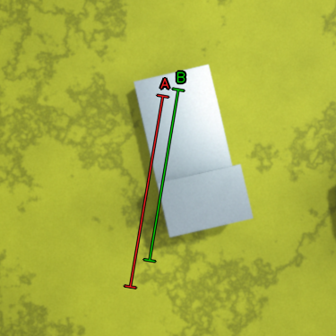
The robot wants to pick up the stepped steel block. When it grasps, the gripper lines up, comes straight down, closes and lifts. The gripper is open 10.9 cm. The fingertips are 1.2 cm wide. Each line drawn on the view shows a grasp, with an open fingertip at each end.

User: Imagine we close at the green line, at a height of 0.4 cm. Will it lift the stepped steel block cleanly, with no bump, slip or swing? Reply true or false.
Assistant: false
